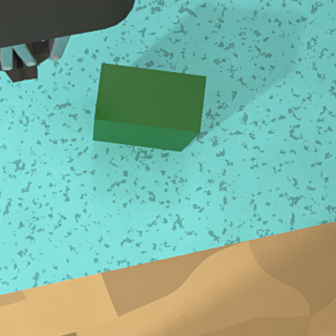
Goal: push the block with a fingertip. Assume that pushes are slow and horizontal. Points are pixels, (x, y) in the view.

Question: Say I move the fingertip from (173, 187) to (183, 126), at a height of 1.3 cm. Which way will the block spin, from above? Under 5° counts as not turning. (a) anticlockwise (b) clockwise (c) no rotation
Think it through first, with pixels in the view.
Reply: In the view, it goes mostly up.
The center of mass is at (144, 111). Projected to the push's height, it's at (141, 117).
The push's line passes right of the center of mass.
Pushing up, right of the center of mass, turns it counterclockwise.
Answer: a
